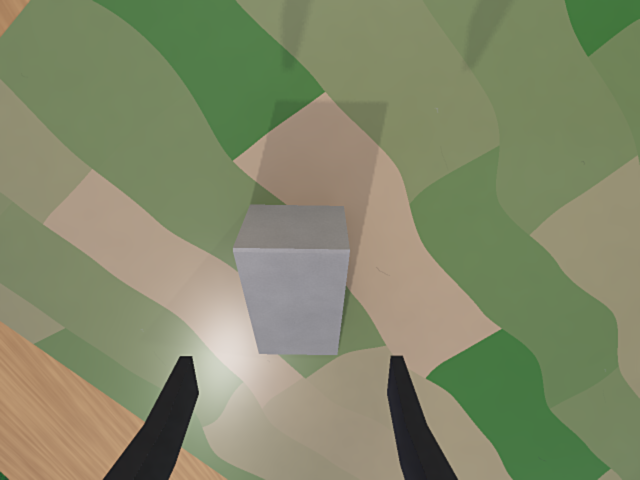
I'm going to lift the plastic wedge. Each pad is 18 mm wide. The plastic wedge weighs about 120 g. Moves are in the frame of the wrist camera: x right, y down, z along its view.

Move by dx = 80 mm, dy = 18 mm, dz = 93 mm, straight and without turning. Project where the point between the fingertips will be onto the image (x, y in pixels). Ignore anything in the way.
[440, 354]

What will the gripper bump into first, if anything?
Nothing

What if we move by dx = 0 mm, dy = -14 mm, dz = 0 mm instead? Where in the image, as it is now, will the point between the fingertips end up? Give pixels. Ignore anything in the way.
[292, 337]

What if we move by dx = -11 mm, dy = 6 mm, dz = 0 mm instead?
[260, 392]
